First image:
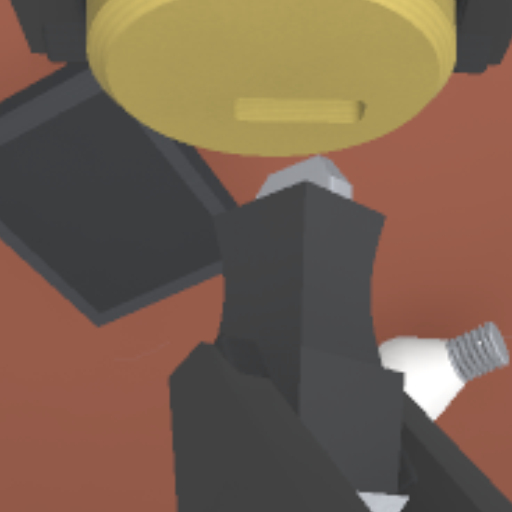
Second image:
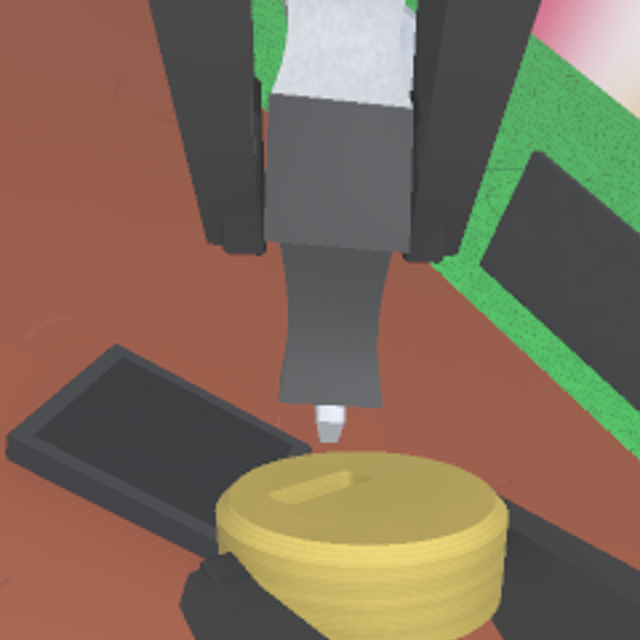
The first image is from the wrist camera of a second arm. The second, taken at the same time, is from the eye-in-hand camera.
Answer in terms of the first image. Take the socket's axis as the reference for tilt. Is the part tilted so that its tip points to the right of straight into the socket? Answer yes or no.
yes

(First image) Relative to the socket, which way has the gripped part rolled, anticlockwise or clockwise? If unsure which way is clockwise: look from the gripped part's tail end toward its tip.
Anticlockwise

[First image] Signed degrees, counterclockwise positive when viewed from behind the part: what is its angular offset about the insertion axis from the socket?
+49.4

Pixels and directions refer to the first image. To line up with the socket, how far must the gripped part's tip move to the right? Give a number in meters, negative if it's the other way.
0.0001

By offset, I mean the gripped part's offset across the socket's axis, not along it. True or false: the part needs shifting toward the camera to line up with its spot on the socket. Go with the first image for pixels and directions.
False

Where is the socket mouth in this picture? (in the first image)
(298, 110)

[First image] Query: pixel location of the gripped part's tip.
(299, 168)

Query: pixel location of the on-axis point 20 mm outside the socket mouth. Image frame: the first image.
(303, 257)

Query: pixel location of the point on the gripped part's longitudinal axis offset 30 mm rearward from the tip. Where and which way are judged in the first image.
(294, 396)

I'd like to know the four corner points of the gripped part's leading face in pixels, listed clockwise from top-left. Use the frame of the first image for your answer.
(267, 175), (319, 154), (333, 161), (281, 181)

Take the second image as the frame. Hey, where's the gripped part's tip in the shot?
(327, 434)

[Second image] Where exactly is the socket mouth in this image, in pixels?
(319, 486)

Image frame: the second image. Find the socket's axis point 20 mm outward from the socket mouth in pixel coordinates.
(317, 355)

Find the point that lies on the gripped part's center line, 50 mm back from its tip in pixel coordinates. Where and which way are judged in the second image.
(340, 38)

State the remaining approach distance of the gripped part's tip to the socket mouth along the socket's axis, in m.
0.0087 m

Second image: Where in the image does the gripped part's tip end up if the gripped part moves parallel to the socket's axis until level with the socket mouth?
(328, 488)

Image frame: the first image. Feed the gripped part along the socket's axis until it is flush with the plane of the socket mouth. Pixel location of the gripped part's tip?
(297, 104)

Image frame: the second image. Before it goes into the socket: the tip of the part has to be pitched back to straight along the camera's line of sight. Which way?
Away from the lens

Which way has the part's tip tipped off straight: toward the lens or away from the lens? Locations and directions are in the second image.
Toward the lens, by 1.8°.
